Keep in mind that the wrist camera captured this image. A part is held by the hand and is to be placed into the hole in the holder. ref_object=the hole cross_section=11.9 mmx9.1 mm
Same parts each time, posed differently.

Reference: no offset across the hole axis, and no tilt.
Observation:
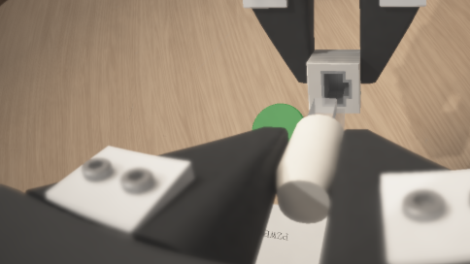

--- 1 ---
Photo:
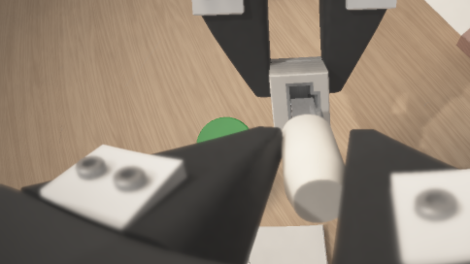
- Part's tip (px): x=302, y=115
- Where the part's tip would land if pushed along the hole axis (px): x=300, y=102
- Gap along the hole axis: 11 mm

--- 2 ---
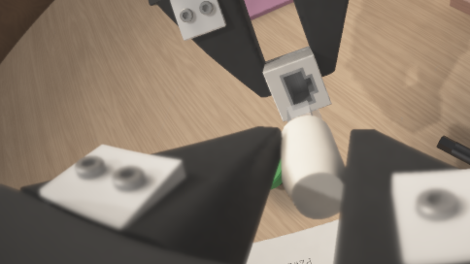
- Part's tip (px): x=303, y=120
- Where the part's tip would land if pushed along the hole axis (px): x=299, y=100
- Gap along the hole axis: 21 mm

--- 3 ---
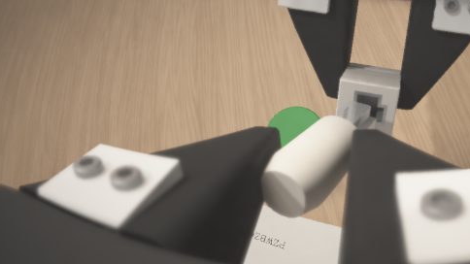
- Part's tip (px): x=357, y=120
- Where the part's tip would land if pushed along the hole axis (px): x=361, y=107
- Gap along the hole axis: 10 mm

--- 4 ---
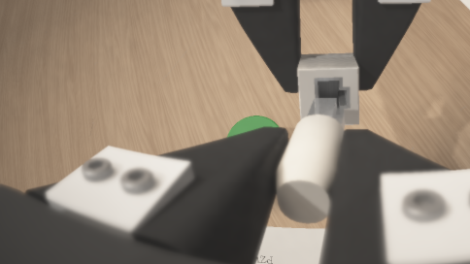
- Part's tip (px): x=326, y=115
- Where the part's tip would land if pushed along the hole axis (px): x=326, y=106
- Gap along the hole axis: 8 mm

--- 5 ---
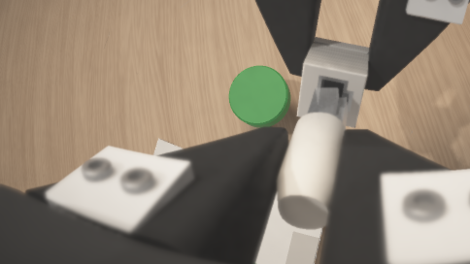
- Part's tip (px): x=328, y=104
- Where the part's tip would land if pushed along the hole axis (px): x=330, y=97
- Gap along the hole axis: 4 mm
